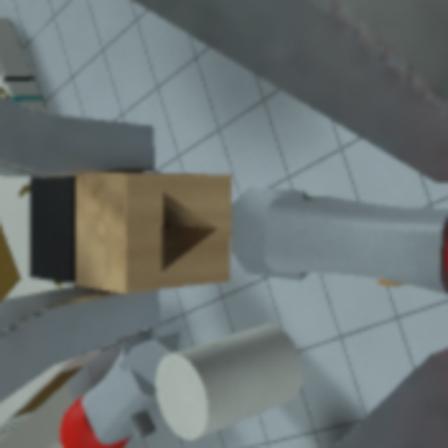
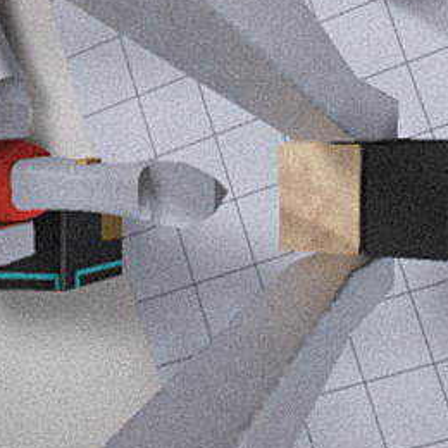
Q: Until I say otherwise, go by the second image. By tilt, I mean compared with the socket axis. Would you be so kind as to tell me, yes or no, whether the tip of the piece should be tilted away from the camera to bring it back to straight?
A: Yes
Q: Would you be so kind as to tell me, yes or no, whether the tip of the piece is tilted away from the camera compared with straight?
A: No
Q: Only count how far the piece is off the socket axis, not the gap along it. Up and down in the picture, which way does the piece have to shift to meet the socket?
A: Up
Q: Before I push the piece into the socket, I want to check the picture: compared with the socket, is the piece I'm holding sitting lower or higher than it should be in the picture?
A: lower
